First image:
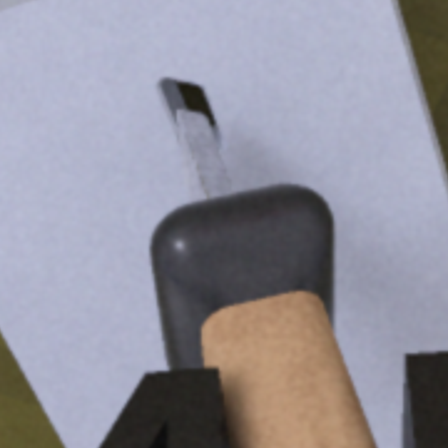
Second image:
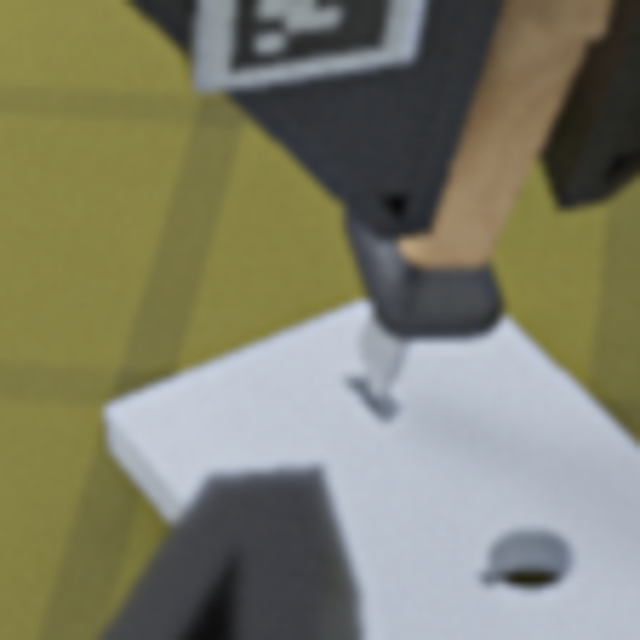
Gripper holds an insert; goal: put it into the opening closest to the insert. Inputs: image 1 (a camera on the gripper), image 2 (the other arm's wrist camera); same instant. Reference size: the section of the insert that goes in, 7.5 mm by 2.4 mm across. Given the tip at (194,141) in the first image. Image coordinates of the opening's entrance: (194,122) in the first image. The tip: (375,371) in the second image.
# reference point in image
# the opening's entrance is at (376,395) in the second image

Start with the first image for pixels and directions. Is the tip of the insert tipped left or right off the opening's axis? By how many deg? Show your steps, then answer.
Tip at (194,141)
30 mm back along its center line: (296,436)
If it were straight, that would be at (169,378)
The difference has a component of 135.4 px right
At about 14.99 px/mm, that's 135.4 / 14.99 = 9.0 mm
Its rear end leans asin(9.0 / 30) = 17° that way, so its tip points left
So: 17° left
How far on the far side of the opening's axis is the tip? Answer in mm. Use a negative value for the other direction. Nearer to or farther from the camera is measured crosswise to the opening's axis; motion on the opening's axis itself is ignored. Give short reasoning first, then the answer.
The first image: tip at (194,141), opening at (194,122)
The second image: tip at (375,371), opening at (376,395)
Let g be the gap along the axis, d the offset away from the first image's camera, and s the offset to the right in the first image
s ≈ 0.1 mm
In the first image it looks 1.4 mm out along the axis: 0.49 g + 0.87 d = 1.4
In the second image it looks 2.4 mm out along the axis: 0.75 g - 0.66 d + 0.04 s = 2.4
Solving: g = 3.1 mm, d = -0.1 mm
So: -0.1
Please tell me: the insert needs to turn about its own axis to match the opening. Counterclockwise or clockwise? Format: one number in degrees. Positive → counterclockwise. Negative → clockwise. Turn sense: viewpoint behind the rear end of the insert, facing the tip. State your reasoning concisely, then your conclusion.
Across its tip, its midline runs from (179,144) to (208,138)
Matched to the opening, that would run from (179,147) to (208,135)
So it's rolled about 15° clockwise
So: 15
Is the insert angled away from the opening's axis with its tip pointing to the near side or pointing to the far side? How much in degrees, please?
11° to the near side
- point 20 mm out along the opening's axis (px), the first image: (180,264)
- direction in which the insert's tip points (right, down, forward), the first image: [-0.26, -0.81, 0.53]
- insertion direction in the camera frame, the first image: [0.02, -0.69, 0.72]
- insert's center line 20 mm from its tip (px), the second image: (434,238)
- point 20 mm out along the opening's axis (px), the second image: (366,237)
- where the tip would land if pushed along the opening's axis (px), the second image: (376,394)
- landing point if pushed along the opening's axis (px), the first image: (196,121)
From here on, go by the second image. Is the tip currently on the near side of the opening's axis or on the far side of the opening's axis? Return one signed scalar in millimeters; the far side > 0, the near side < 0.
0.1
